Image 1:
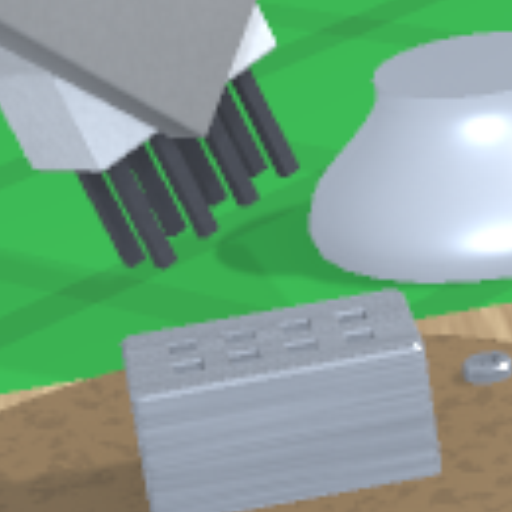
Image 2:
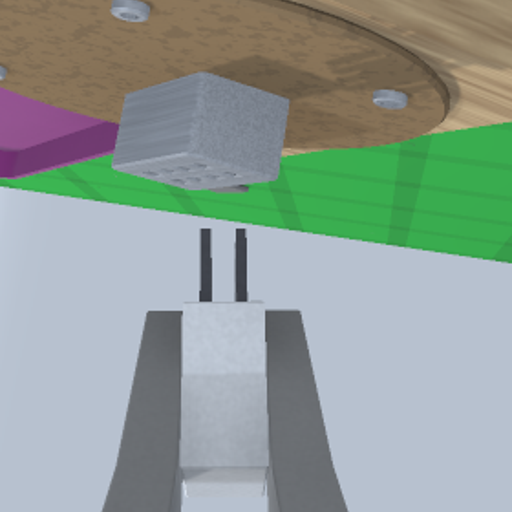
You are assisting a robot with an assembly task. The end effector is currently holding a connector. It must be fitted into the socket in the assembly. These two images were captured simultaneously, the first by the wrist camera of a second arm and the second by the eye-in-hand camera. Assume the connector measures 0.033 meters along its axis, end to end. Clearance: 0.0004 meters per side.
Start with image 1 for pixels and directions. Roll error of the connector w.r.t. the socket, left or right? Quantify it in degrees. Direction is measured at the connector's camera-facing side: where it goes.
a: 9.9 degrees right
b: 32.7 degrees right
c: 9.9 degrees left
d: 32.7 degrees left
b
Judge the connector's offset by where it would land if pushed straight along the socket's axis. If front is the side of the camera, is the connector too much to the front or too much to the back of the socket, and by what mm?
Too much to the back, 6 mm.
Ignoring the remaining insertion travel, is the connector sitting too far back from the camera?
Yes.
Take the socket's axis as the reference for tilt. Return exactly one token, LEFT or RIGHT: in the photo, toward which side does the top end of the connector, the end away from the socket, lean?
LEFT
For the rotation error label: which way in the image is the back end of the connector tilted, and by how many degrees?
Left, 16.9°
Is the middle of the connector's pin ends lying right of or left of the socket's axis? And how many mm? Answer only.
Left, 3 mm
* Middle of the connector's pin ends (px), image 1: (213, 217)
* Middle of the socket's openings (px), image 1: (269, 341)
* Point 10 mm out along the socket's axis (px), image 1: (252, 236)
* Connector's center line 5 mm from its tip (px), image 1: (188, 169)
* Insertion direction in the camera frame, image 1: [0.12, 0.93, 0.36]
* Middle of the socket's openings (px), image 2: (190, 174)
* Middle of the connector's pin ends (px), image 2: (223, 249)
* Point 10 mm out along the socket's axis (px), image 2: (179, 240)
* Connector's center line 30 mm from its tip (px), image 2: (224, 461)
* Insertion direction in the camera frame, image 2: [0.17, -0.94, 0.31]
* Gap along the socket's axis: 10 mm
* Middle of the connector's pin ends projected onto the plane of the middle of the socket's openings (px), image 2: (234, 182)
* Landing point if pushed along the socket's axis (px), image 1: (231, 323)
